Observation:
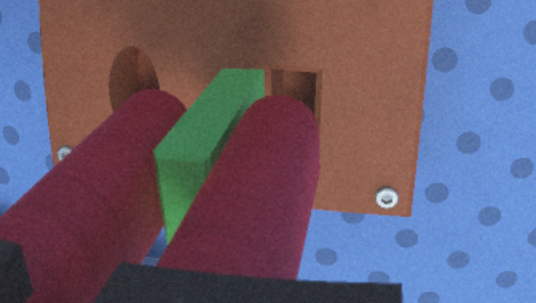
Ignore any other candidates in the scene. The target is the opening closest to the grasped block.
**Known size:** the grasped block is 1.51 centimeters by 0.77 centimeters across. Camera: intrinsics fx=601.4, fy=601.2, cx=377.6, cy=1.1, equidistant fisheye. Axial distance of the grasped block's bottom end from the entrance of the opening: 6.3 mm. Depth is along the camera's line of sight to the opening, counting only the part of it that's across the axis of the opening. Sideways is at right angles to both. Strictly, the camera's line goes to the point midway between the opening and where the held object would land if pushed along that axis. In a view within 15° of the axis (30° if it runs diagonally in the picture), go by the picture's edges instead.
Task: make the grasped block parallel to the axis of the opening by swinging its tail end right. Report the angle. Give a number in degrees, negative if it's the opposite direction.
-1
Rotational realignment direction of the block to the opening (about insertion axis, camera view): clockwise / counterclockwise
clockwise
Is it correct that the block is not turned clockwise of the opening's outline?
Yes
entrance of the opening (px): (291, 111)
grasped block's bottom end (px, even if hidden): (245, 106)
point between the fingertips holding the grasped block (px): (220, 142)
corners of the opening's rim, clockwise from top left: (270, 70), (315, 74), (312, 151), (268, 146)
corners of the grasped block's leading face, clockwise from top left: (227, 70), (260, 71), (264, 140), (231, 138)
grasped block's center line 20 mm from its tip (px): (218, 151)
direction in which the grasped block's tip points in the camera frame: [0.01, -0.19, 0.98]
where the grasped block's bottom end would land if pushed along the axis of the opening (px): (253, 94)
